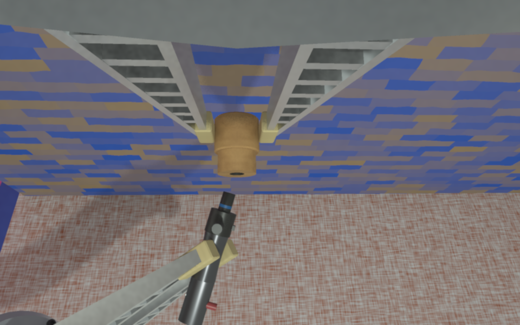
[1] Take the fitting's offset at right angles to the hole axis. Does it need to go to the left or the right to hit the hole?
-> right

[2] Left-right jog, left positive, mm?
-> -3 mm

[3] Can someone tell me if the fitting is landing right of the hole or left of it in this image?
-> It's landing left of it.

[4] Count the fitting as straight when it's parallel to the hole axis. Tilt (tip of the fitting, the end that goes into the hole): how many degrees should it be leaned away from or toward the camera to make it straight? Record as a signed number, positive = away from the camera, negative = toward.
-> 9°

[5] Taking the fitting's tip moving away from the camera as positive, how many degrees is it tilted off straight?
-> -9°

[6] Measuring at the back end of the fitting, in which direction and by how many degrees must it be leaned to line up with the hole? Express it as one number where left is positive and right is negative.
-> -17°

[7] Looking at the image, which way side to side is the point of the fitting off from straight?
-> Right

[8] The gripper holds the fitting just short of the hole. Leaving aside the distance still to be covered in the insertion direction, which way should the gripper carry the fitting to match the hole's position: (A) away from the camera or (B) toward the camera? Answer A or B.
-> B
